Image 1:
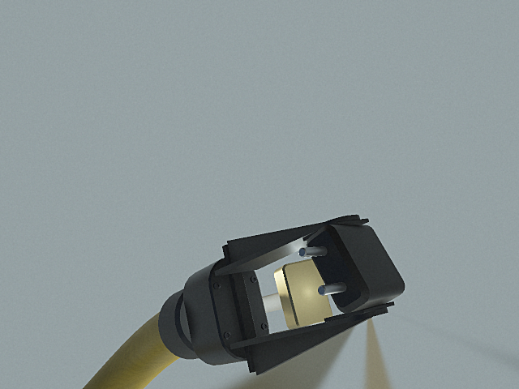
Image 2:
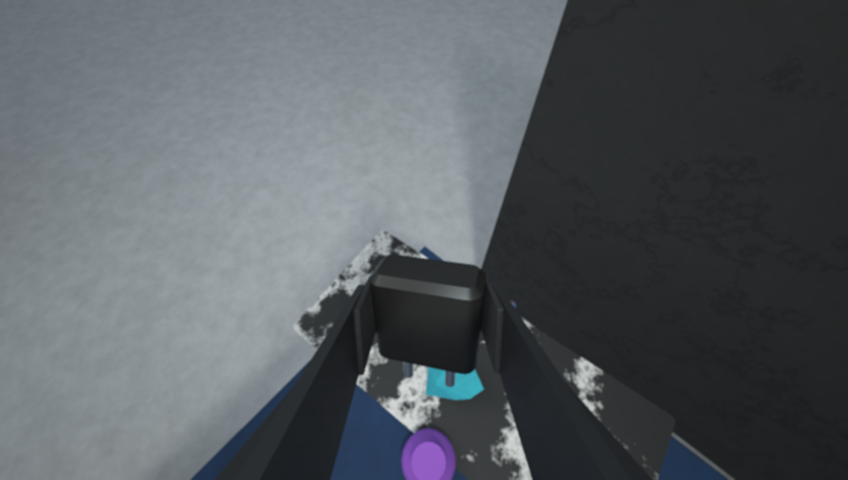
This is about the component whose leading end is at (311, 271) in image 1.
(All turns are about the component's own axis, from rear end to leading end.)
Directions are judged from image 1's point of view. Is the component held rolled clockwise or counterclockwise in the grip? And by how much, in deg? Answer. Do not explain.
15° counterclockwise

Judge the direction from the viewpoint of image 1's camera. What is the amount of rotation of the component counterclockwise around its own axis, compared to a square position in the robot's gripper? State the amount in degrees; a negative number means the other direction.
15

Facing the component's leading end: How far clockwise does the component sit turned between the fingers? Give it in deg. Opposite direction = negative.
-15

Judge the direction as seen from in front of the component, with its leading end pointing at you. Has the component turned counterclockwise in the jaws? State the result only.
Yes

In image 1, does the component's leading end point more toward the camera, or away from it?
Toward
